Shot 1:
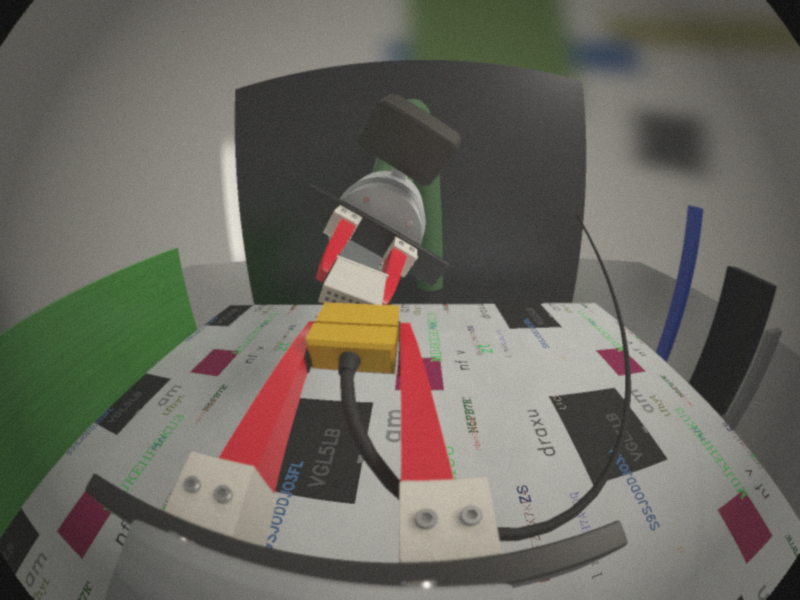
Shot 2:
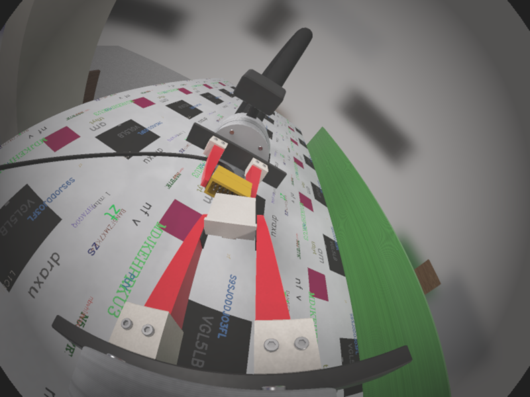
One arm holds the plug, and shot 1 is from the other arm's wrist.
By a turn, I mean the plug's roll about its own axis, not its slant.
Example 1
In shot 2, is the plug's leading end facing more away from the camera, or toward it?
Away
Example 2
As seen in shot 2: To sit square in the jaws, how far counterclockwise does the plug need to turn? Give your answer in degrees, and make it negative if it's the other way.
8
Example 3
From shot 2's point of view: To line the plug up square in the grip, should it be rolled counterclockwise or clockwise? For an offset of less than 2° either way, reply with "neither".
Counterclockwise
